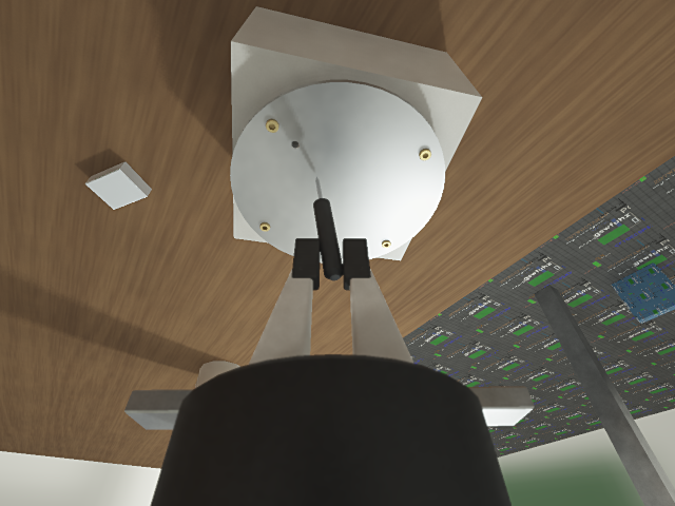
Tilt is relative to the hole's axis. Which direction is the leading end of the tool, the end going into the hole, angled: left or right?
left
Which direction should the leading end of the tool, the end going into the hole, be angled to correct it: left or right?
right
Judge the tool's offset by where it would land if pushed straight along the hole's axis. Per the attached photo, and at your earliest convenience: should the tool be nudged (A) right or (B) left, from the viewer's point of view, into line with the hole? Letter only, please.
B
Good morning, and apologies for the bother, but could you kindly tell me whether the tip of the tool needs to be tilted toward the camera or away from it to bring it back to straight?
Away
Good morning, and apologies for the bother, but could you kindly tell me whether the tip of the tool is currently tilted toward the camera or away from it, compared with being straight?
Toward
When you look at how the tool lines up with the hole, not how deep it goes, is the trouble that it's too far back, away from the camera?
Yes
